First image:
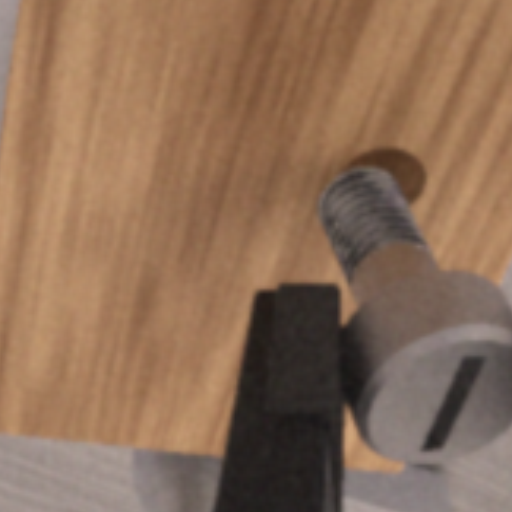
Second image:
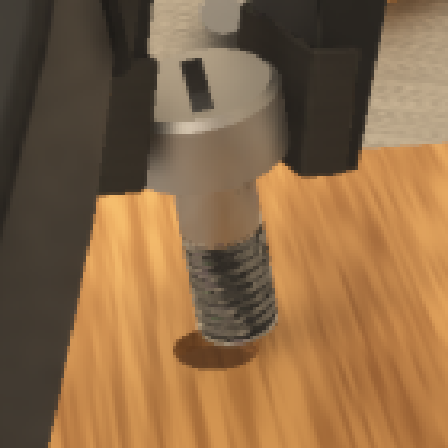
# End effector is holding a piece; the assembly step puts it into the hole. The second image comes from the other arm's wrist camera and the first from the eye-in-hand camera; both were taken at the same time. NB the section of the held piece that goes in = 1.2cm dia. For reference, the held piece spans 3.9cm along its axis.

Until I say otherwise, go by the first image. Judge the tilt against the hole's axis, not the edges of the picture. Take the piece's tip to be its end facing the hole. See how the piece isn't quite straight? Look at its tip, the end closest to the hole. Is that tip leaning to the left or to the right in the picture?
Left
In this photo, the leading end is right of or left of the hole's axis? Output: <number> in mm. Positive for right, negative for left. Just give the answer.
-3.9
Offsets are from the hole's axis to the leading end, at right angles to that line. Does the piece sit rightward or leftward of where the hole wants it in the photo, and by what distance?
Leftward, 3.9 mm
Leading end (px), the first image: (357, 199)
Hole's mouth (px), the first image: (383, 182)
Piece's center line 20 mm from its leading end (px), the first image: (401, 294)
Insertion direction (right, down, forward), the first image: [-0.14, -0.76, 0.64]
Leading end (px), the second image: (239, 324)
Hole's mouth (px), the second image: (216, 348)
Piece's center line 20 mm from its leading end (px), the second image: (218, 205)
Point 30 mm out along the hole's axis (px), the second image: (213, 155)
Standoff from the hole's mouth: 2.4 mm
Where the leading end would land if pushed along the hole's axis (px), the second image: (239, 339)
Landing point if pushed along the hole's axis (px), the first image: (355, 188)
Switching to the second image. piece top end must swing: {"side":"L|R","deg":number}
{"side":"R","deg":8}
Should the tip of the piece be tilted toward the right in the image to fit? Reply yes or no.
no
